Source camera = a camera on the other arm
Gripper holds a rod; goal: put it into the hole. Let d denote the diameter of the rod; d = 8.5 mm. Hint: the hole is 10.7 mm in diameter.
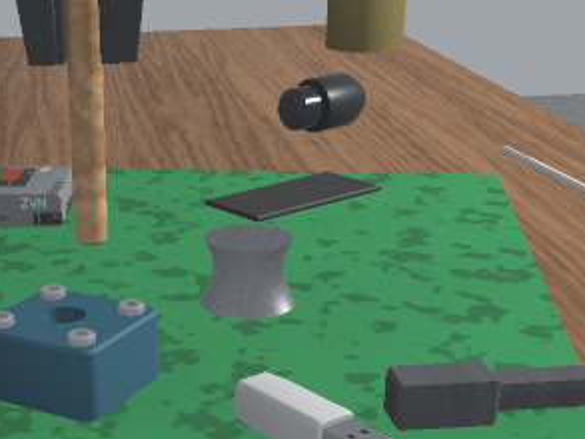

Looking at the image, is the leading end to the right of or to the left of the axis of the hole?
Right
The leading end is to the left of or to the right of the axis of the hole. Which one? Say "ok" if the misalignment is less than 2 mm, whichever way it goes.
Right
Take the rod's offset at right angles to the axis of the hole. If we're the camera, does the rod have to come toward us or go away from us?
toward us
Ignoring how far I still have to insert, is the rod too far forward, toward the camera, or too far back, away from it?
It's too far back.
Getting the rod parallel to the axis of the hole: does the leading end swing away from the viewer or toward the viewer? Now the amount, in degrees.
Toward, 2 degrees
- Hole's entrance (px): (63, 314)
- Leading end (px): (91, 241)
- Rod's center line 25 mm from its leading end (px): (87, 145)
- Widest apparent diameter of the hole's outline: 45 px
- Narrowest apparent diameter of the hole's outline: 16 px
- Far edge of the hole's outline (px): (63, 306)
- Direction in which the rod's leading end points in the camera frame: [0.02, 0.88, 0.48]
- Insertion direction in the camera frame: [0.03, 0.89, 0.45]
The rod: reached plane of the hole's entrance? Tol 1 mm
No
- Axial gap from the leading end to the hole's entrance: 6 mm
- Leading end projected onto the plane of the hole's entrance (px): (92, 264)
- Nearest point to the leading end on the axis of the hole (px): (62, 289)
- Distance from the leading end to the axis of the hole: 36 mm
